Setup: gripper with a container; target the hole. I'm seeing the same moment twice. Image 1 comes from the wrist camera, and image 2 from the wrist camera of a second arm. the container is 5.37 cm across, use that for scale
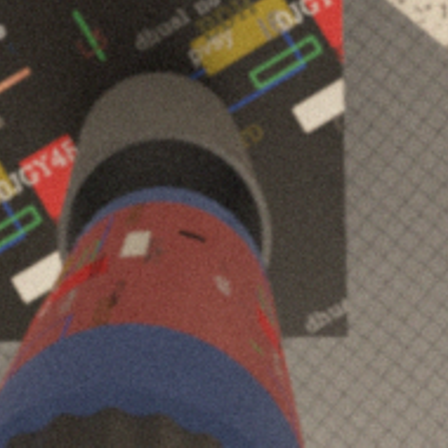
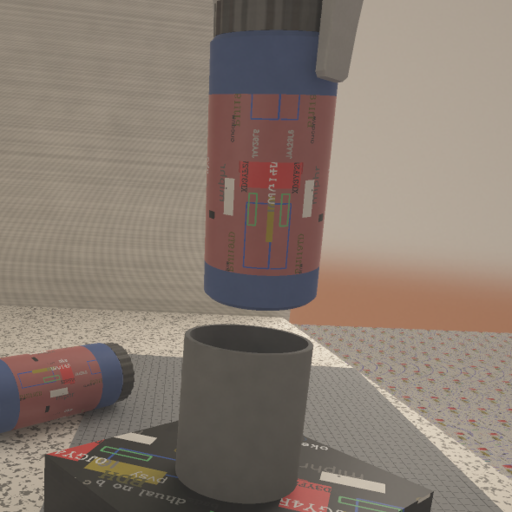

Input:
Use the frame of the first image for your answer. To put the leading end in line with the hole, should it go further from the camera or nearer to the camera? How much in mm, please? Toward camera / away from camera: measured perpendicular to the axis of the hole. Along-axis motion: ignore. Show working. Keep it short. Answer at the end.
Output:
The first image: leading end at (166, 292), hole at (164, 237)
The second image: leading end at (259, 293), hole at (248, 337)
Let g be the gap along the axis, d the offset away from the first image's camera, and s the offset to the right in the first image
s ≈ -0.3 mm
In the first image it looks 13.0 mm out along the axis: 0.41 g + 0.91 d = 13.0
In the second image it looks 21.5 mm out along the axis: 0.98 g + 0.17 d + 0.14 s = 21.5
Solving: g = 21.2 mm, d = 4.8 mm
So: Nearer, 4.8 mm
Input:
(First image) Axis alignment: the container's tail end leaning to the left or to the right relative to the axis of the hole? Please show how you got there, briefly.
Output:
Leading end at (166, 292)
50 mm back along its center line: (153, 387)
If it were straight, that would be at (173, 424)
The difference has a component of 18.1 px to the left
At about 5.05 px/mm, that's 18.1 / 5.05 = 3.6 mm
Its tail end leans asin(3.6 / 50) = 4° that way, so its leading end points to the right
So: Left
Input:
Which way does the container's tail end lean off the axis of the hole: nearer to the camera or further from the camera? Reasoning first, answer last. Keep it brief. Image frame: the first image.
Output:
If it were straight, the container would be seen about 27° from end-on
It's seen about 20° from end-on
Its tail end leans 27 - 20 = 7° nearer to the camera, so its leading end points further from the camera
So: Nearer
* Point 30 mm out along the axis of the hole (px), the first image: (167, 291)
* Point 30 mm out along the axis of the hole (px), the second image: (254, 276)
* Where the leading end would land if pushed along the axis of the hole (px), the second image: (255, 336)
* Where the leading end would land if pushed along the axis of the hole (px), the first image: (164, 254)
